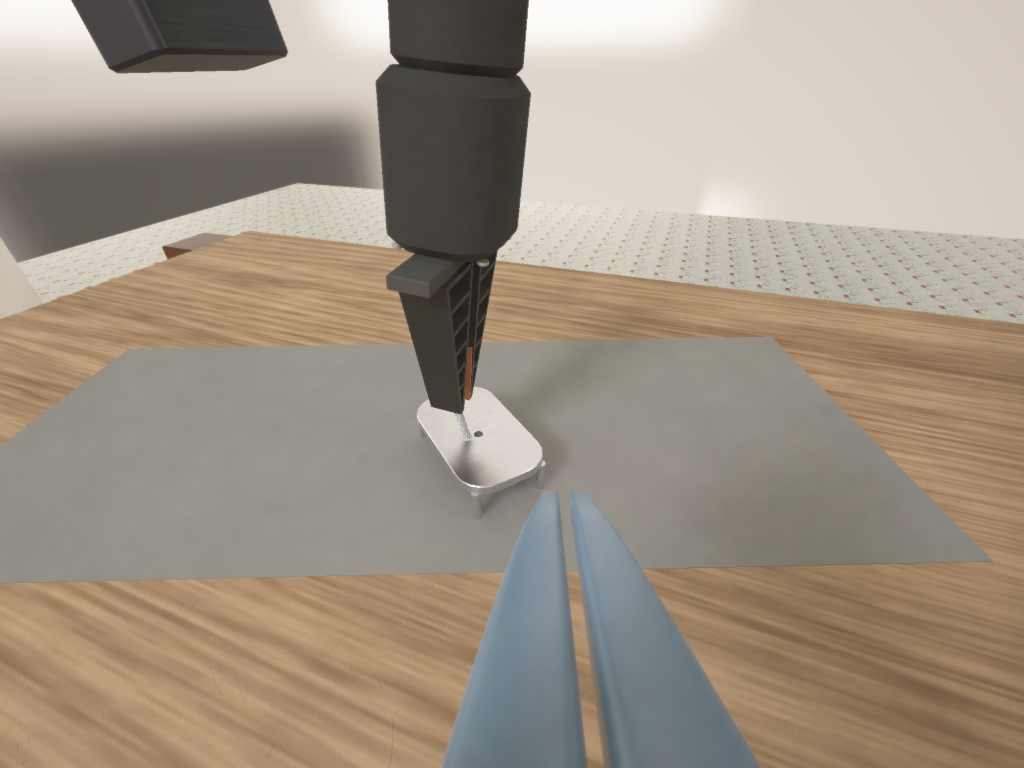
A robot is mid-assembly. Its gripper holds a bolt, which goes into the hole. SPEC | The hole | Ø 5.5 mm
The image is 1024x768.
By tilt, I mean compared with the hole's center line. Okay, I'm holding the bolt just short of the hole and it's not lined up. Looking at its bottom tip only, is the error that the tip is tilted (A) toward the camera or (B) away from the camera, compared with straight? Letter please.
A

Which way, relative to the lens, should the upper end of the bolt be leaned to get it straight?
Toward the lens

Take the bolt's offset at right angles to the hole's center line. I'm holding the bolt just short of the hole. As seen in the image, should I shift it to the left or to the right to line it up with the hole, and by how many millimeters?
To the right, 6.2 mm

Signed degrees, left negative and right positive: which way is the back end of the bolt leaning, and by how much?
-14°

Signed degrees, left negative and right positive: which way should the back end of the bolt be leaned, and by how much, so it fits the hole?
+14°

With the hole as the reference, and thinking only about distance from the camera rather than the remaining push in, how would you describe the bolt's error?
Closer to the camera than the target
